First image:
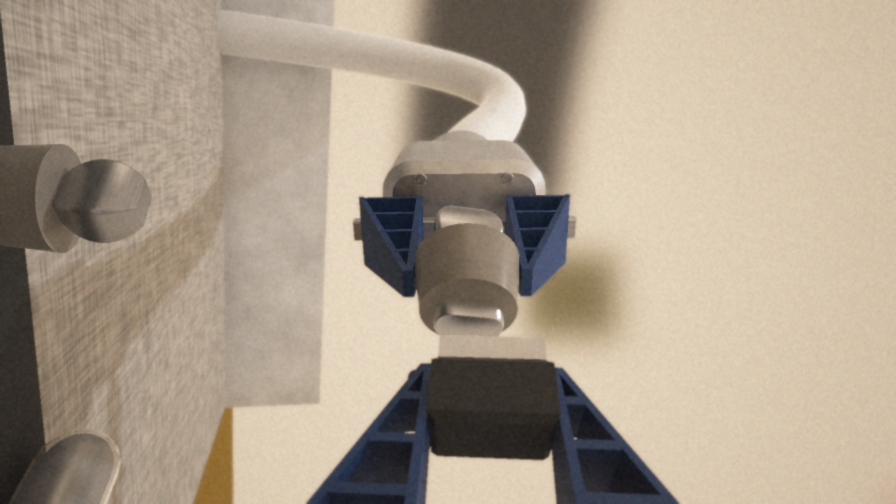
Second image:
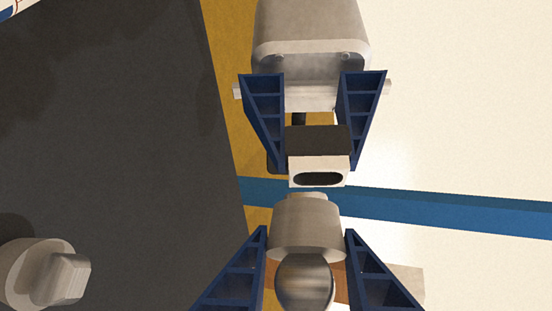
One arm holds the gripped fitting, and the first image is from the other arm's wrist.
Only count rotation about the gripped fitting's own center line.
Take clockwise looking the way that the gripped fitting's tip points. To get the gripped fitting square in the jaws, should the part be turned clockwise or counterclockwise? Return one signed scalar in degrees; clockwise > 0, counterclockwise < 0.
10
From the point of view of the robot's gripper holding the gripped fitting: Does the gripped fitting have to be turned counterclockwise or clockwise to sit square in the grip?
clockwise
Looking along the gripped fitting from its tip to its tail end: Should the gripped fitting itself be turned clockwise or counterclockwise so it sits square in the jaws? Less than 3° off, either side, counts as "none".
counterclockwise
